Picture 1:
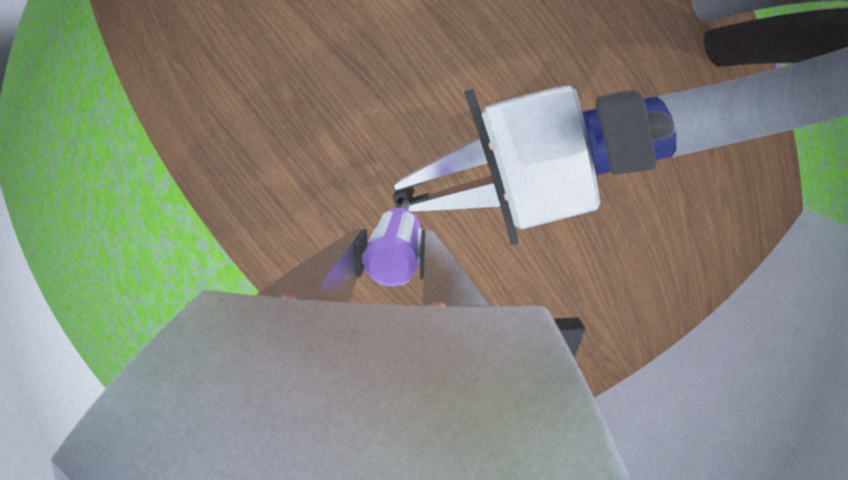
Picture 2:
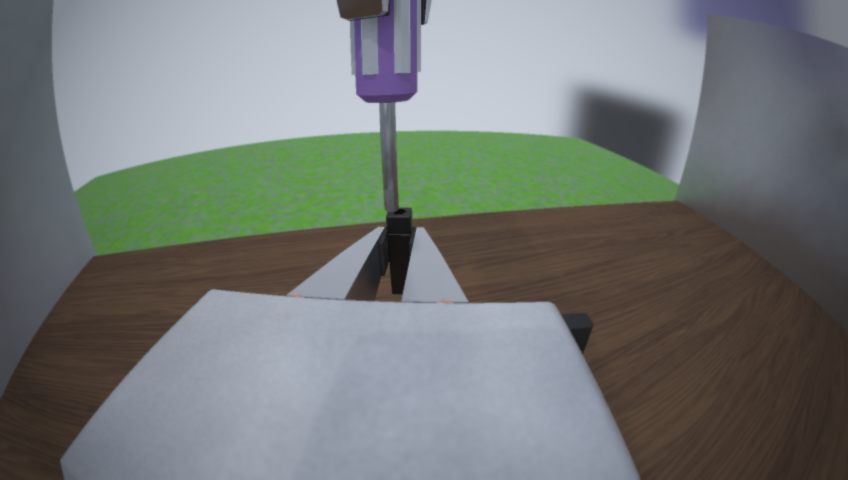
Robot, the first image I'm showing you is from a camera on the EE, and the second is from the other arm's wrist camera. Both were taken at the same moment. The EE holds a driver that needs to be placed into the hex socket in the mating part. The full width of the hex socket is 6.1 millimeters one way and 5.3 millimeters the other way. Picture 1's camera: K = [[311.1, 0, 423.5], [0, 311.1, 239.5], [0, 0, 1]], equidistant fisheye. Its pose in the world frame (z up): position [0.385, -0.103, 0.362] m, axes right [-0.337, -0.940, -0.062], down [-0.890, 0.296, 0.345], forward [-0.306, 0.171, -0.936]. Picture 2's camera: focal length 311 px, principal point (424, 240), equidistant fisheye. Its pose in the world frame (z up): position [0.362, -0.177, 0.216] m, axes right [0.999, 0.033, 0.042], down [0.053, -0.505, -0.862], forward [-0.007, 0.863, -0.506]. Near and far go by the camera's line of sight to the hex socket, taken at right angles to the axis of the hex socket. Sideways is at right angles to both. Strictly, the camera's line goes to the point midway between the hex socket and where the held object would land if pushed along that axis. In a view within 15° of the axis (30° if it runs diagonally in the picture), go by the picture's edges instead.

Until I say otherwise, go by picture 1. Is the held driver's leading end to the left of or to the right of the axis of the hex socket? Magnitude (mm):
4 mm right

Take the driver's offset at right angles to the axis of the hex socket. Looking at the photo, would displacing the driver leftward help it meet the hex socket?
Yes

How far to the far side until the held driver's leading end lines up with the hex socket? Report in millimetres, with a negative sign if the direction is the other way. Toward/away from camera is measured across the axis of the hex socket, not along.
0

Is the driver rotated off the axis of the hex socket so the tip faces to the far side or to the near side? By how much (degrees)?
2° to the far side
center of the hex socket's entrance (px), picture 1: (401, 201)
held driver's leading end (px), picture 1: (405, 204)
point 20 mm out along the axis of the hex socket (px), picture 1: (397, 209)
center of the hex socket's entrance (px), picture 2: (399, 211)
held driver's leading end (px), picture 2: (391, 209)
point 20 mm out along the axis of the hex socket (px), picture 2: (397, 164)
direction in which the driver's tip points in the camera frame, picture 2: [0.00, 0.85, 0.53]
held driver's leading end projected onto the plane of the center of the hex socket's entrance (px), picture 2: (391, 214)
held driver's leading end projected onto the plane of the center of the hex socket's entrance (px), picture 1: (406, 203)

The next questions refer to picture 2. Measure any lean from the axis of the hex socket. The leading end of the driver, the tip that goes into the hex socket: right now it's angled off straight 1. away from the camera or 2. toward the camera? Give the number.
1

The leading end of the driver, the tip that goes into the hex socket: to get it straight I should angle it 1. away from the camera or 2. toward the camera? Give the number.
2
